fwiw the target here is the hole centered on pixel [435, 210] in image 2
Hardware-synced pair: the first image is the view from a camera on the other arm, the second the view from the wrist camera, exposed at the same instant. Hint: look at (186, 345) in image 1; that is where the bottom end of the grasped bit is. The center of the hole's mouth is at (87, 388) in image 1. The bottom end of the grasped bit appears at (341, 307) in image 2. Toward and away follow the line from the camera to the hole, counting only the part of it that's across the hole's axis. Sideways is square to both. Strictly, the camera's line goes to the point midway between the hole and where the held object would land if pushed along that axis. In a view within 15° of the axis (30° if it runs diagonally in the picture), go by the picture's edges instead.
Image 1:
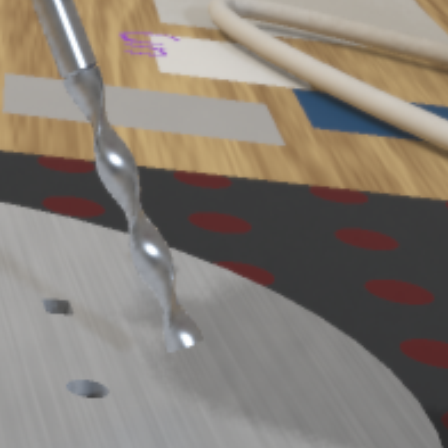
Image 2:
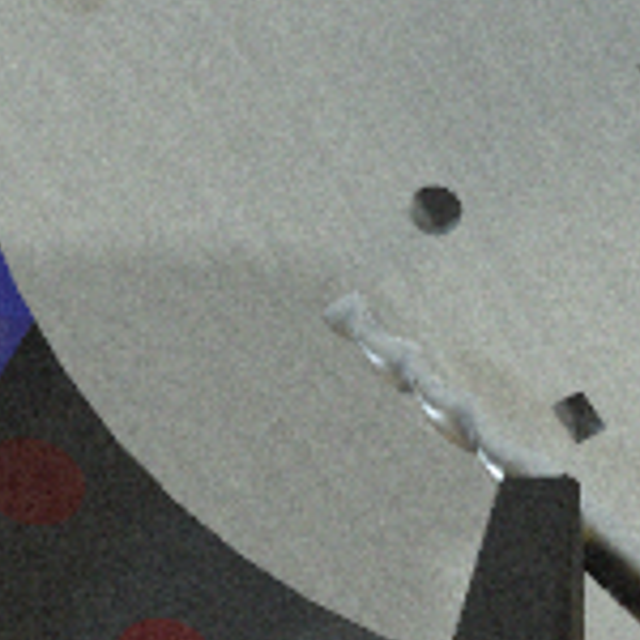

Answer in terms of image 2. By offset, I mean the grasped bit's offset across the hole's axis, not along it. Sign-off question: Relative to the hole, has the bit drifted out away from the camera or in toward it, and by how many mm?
Out away from the camera, 9 mm
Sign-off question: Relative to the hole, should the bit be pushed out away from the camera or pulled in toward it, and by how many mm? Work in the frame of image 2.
In toward the camera, 9 mm
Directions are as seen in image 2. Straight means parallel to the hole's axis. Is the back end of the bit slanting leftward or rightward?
It slants rightward.
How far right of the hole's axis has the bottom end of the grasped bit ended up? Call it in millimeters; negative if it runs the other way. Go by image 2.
-5
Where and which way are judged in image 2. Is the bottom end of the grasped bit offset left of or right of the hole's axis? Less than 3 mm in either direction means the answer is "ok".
left
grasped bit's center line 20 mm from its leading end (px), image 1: (115, 163)
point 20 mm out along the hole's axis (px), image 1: (120, 202)
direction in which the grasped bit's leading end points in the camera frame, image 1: [0.38, 0.91, 0.14]
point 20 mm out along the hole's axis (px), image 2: (403, 313)
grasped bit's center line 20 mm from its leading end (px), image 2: (456, 412)
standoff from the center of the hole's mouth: 5 mm
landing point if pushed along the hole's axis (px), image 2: (350, 283)
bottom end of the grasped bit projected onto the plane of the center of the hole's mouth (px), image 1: (177, 388)
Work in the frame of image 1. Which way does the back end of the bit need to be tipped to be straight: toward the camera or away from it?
The back end needs to be tipped toward the camera.
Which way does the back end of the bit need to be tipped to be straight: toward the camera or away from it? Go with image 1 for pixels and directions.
The back end needs to be tipped toward the camera.
